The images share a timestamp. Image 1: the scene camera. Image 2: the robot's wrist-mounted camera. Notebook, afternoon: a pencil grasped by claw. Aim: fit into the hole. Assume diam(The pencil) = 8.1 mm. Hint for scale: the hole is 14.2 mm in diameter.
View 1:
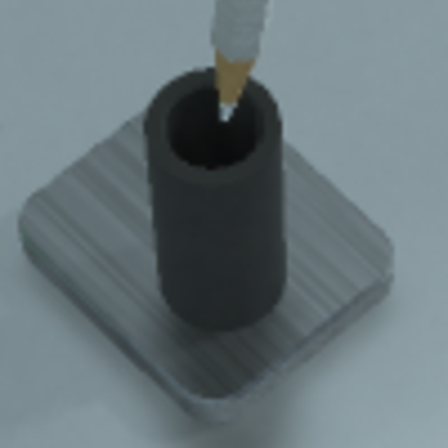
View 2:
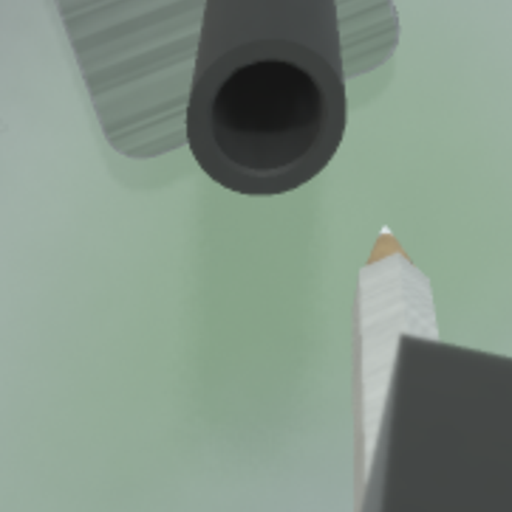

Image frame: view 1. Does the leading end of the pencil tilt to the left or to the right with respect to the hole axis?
left
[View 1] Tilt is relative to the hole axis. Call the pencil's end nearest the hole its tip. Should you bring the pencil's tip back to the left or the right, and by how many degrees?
The right, 8°
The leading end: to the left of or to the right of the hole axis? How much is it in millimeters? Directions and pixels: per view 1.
2 mm right
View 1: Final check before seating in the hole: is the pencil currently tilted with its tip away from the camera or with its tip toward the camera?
It is tilted with its tip 6° toward the camera.
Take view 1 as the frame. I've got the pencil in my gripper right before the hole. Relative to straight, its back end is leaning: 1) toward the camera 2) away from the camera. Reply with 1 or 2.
2
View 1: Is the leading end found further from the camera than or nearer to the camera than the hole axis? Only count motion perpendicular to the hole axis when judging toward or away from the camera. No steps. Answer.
nearer
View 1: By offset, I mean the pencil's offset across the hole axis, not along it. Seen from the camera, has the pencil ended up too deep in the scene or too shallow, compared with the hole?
Too shallow
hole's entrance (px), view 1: (212, 126)
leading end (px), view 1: (224, 118)
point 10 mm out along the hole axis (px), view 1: (210, 89)
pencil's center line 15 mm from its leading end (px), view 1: (236, 49)
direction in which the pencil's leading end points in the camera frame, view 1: [-0.13, 0.53, 0.84]
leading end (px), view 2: (385, 230)
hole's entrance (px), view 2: (267, 117)
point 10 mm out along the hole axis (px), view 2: (266, 155)
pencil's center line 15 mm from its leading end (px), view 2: (389, 287)
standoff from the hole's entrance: 23 mm
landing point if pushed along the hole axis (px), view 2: (371, 132)
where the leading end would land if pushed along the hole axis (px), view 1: (229, 204)
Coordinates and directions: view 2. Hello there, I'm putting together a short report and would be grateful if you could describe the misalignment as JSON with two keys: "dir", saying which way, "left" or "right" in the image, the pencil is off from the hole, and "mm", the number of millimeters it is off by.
{"dir": "right", "mm": 13}
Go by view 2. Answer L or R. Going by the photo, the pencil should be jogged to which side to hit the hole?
L
